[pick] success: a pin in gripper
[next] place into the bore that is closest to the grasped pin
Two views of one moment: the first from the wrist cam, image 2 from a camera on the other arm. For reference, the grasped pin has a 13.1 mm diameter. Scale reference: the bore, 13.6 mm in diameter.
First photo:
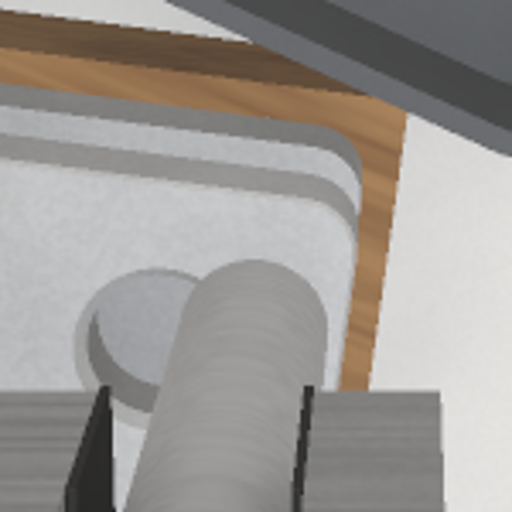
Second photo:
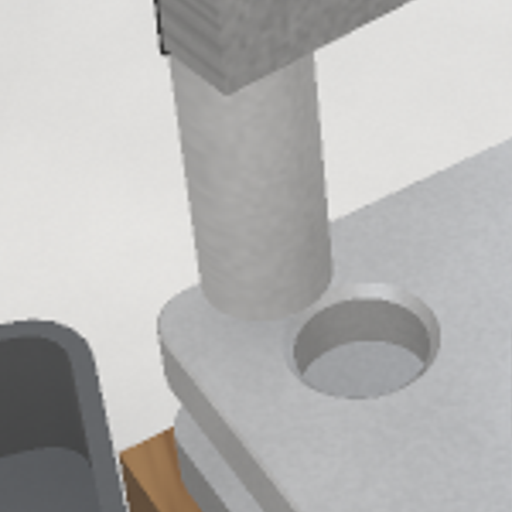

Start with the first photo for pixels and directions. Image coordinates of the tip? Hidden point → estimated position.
(254, 330)

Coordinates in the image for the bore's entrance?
(159, 350)

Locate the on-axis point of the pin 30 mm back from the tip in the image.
(222, 493)

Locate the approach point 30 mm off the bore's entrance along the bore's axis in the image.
(109, 511)

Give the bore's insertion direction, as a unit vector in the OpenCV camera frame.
[0.00, -0.18, 0.98]

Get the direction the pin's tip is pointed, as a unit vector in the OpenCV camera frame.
[0.00, -0.18, 0.98]

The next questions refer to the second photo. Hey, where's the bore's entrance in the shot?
(361, 338)

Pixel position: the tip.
(266, 273)

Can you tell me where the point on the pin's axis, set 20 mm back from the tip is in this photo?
(248, 119)

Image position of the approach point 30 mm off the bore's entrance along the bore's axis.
(343, 106)

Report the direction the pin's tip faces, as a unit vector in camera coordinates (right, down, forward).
[0.01, 0.79, 0.61]

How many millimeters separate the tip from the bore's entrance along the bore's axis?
5.4 mm

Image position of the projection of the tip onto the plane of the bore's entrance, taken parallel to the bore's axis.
(271, 311)

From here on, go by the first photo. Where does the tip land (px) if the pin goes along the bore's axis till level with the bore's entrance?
(258, 306)

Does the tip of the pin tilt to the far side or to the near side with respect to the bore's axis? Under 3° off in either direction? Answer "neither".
neither

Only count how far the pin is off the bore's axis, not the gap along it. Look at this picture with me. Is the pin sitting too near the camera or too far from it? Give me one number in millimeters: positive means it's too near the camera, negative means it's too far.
+6.4 mm

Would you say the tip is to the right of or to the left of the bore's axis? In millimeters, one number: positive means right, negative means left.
7.8

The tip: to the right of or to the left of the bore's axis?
Right

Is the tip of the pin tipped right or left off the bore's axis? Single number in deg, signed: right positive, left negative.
0
